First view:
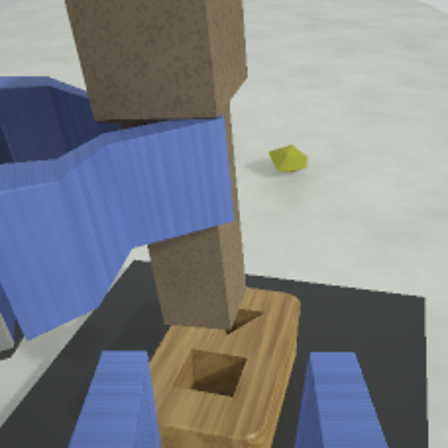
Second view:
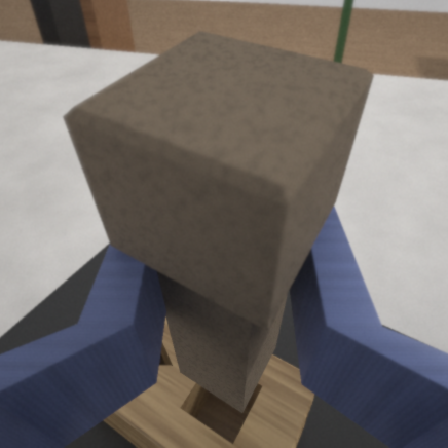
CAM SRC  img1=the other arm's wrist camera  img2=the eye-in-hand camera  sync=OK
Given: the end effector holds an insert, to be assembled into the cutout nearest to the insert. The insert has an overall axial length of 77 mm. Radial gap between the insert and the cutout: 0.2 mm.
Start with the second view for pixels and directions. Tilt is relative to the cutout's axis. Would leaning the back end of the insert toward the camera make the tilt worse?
Yes
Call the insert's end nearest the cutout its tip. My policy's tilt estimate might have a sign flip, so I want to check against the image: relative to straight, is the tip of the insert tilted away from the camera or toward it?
The tip is tilted away from the camera.
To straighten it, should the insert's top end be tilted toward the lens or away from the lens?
Away from the lens, 5.6 degrees.
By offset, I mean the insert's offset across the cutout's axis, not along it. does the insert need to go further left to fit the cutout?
yes
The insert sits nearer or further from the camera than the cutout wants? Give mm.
Nearer, 1 mm.
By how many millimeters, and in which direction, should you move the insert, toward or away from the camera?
1 mm away from the camera
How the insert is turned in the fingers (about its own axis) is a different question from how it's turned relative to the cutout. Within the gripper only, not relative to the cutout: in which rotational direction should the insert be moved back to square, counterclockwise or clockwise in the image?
Counterclockwise
